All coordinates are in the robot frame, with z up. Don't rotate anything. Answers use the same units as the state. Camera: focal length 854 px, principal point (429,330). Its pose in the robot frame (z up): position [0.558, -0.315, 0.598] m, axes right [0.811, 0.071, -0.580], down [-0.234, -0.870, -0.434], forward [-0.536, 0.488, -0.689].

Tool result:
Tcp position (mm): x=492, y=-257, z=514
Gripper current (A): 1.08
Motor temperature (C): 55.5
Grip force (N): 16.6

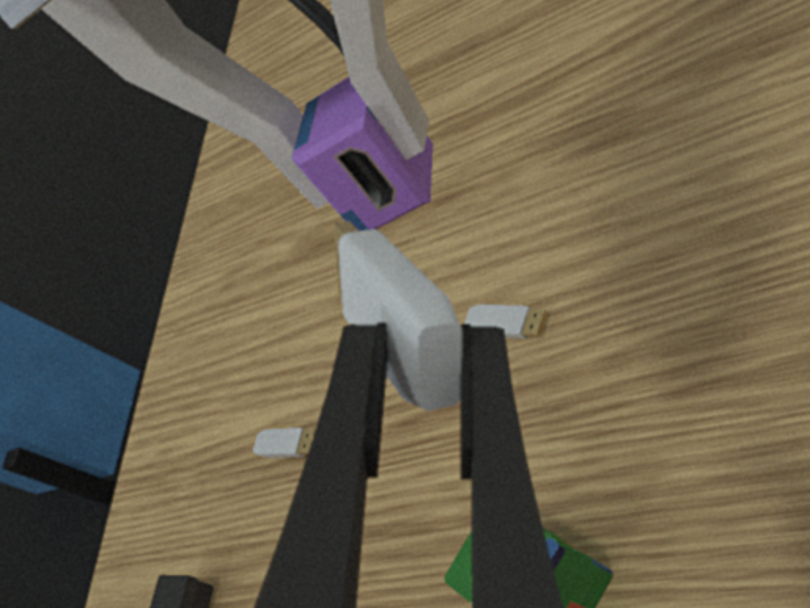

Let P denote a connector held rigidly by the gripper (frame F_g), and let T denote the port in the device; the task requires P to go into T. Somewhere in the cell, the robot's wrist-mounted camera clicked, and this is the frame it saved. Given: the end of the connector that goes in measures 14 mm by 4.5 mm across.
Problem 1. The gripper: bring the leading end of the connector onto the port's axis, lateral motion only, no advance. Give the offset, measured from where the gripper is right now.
x=0, y=-1, z=-3
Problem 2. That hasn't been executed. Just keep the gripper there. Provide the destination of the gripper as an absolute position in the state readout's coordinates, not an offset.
x=492, y=-257, z=514
